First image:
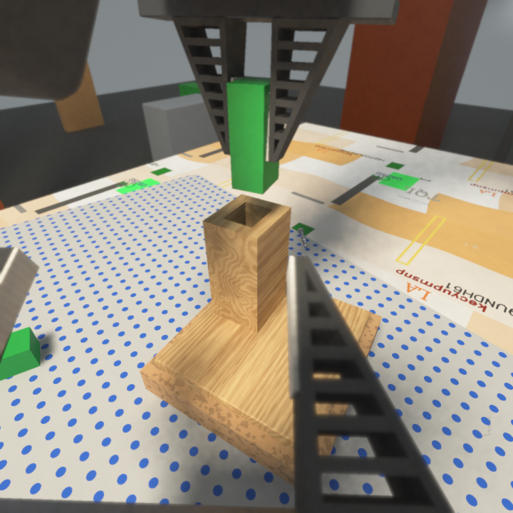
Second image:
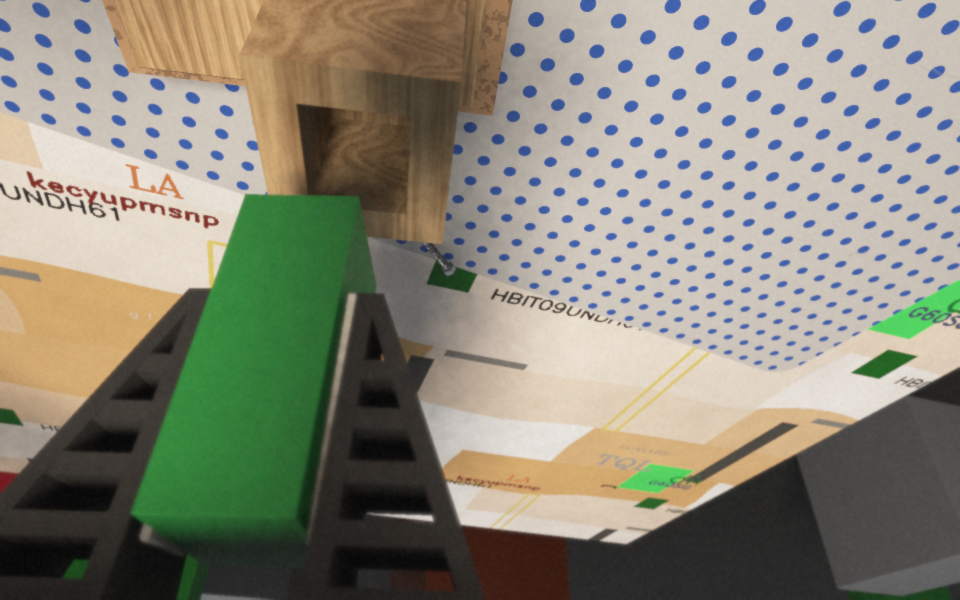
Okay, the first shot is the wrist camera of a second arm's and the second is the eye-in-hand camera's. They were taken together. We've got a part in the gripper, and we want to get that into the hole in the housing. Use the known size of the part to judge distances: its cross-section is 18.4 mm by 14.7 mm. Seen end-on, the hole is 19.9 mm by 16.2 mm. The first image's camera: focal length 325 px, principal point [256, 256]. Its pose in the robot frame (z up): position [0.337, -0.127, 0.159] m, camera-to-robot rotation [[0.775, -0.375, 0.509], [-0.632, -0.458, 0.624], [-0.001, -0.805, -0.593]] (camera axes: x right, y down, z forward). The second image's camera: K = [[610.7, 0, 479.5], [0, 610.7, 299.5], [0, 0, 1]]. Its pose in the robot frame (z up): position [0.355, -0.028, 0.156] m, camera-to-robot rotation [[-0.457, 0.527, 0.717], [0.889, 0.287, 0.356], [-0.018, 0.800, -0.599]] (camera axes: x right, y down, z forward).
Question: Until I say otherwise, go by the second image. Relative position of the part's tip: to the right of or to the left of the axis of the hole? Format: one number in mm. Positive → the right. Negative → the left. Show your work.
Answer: Leading end at [316, 242], hole at [356, 164]
Gap along the axis ≈ 15.7 mm
Pushed straight in, it lands at [334, 168]
Its miss has a component of 20.5 px to the left
Scale that way ≈ 6.63 px/mm
Offset = 20.5 / 6.63 = 3.1 mm
Answer: -3.1

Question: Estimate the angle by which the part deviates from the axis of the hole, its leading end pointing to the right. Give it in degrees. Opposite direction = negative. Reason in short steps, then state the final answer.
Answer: Leading end at [316, 242]
30 mm back along its center line: [268, 441]
If it were straight, that would be at [268, 441]
The difference has a component of 0.2 px to the left
At about 9.31 px/mm, that's 0.2 / 9.31 = 0.0 mm
Its back end leans asin(0.0 / 30) = 0° that way
Answer: 0

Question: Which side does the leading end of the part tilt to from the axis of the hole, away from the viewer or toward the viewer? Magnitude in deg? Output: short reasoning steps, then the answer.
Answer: If it were straight, the part would be seen about 50° from end-on
It's seen about 50° from end-on
Its back end leans 50 - 50 = 0°
Answer: 0°

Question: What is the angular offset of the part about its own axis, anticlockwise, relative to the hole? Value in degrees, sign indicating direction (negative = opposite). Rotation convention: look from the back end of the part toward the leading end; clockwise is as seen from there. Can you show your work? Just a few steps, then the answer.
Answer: Across its leading end, its midline runs from [264, 241] to [368, 243]
Matched to the hole, that would run from [263, 237] to [369, 247]
So it's rolled about 7° anticlockwise
Answer: +7

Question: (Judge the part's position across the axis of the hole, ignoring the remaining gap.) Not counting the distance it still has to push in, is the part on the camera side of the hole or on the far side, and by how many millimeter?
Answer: On the far side, 2.0 mm.

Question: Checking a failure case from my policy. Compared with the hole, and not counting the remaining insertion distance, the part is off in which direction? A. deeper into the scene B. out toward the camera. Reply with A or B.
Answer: A
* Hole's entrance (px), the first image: [248, 213]
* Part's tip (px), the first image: [255, 183]
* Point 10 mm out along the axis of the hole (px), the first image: [248, 194]
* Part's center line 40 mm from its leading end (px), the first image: [255, 83]
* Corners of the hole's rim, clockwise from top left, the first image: [222, 218], [245, 201], [273, 209], [251, 227]
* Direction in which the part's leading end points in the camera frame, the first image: [0.00, 0.81, 0.59]
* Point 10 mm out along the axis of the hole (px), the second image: [346, 209]
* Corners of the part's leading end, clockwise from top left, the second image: [245, 193], [359, 195], [376, 284], [280, 281]
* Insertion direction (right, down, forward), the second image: [0.02, -0.80, 0.60]
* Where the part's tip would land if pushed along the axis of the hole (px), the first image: [256, 214]
